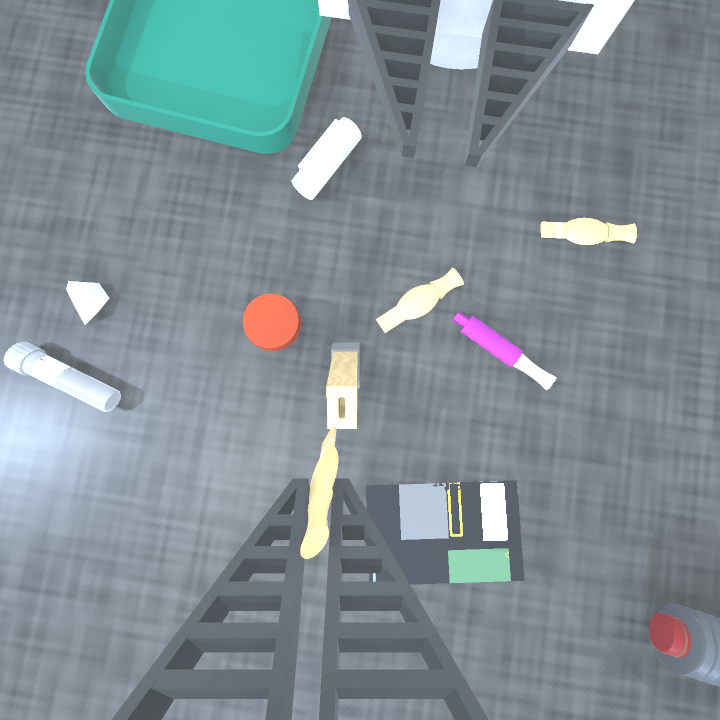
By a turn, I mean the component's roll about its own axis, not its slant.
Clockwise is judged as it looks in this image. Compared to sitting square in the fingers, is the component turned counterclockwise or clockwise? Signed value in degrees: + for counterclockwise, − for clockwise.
-28.5
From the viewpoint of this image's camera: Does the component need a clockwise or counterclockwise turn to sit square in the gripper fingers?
counterclockwise
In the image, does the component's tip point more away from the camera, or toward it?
away
